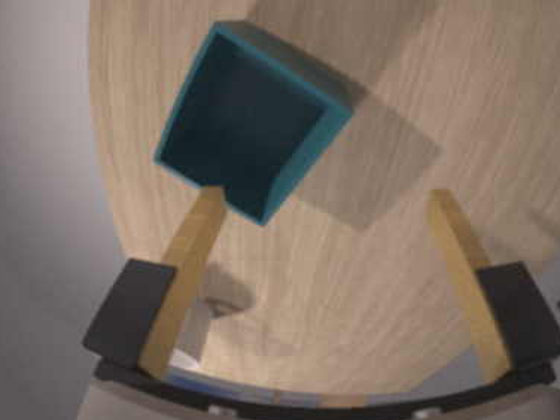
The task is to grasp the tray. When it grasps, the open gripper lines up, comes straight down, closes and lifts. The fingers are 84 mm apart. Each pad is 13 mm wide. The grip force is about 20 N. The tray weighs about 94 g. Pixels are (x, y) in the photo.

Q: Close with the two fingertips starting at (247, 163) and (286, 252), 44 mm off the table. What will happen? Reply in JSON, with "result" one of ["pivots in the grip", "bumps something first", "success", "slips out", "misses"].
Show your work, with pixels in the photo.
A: Way in: clear.
The fingers overlap it by 12 mm from their tips.
Width at the pads: 12 mm
Once gripped, the pads press on it about 20° from head-on.
Weight: about 94 g
Center of mass: (252, 119), 62 mm horizontally from the middle of where it's gripped
The pads can hold that.
Answer: {"result": "success"}
